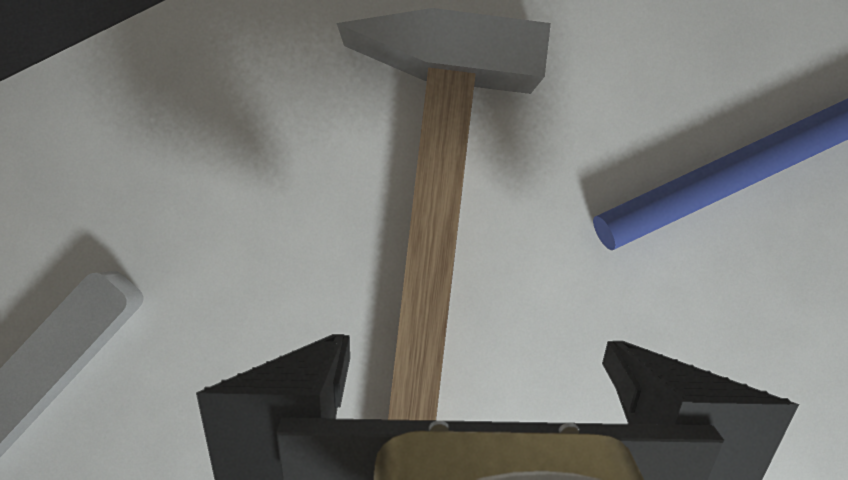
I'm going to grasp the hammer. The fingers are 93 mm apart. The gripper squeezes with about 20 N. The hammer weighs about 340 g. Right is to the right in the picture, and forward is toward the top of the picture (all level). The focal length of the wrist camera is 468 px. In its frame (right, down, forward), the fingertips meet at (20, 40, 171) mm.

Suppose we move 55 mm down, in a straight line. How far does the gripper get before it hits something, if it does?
About 50 mm

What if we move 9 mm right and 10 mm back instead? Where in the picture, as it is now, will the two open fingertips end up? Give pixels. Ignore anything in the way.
(376, 373) and (629, 379)
